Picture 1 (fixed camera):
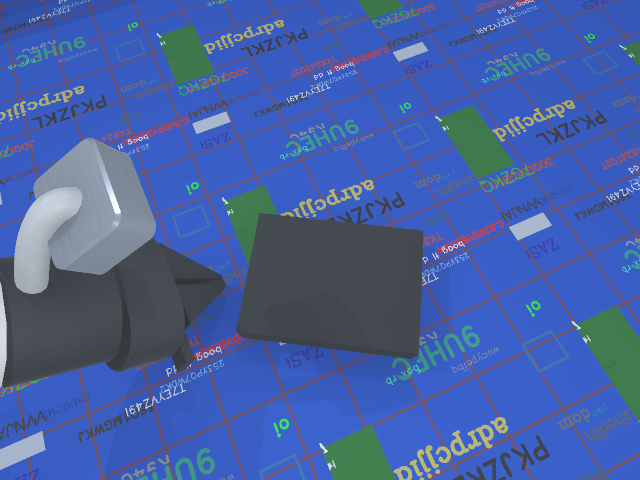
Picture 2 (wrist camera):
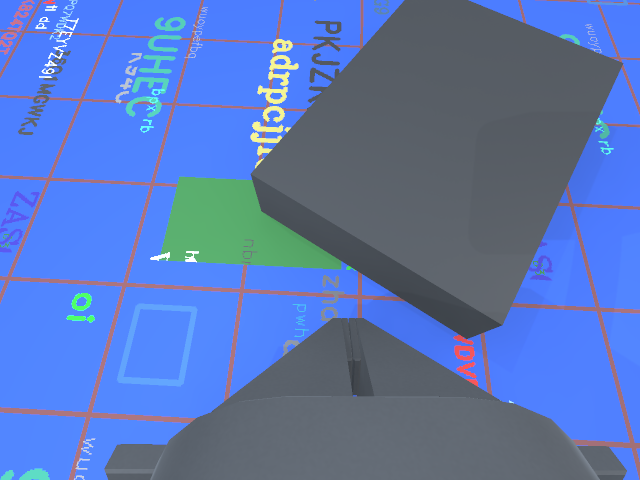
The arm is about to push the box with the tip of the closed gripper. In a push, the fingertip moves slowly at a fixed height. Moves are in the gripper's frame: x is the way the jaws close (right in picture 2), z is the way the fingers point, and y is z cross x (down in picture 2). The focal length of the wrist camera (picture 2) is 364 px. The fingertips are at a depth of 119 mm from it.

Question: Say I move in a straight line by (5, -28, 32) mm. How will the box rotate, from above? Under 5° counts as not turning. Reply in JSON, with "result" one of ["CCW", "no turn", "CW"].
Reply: {"result": "CW"}
